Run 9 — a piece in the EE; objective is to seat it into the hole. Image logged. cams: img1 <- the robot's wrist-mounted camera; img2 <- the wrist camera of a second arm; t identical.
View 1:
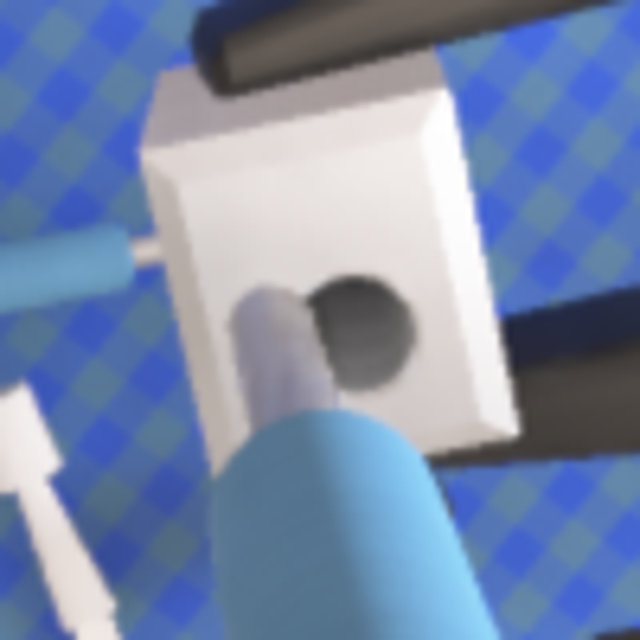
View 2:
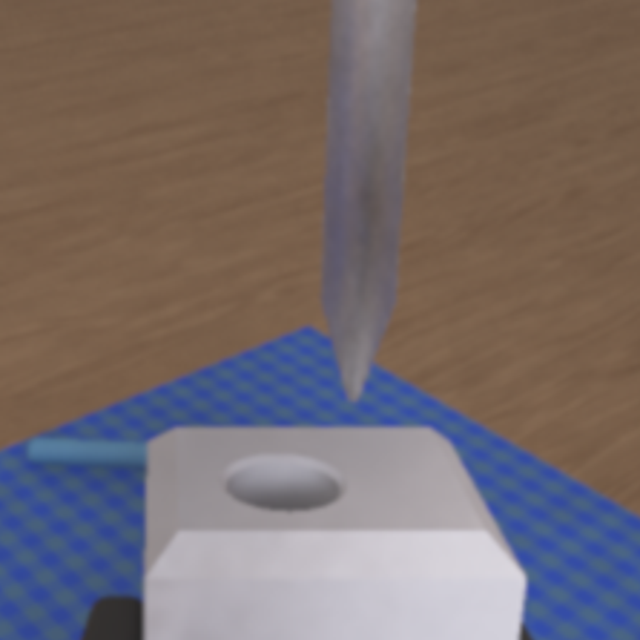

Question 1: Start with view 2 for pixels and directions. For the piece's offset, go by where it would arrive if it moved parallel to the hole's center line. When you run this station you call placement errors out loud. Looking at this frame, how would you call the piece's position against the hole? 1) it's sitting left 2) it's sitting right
2
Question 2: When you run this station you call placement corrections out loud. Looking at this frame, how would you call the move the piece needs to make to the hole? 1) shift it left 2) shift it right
1
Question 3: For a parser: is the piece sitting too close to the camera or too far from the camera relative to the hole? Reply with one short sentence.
It is too far from the camera.
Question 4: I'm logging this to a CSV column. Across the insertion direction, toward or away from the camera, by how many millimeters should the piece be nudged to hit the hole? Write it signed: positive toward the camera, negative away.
6.1
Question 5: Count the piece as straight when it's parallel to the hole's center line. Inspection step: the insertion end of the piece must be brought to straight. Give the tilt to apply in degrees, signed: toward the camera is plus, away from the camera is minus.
5°
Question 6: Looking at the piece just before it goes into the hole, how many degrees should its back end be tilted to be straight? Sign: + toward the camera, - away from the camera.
-5°
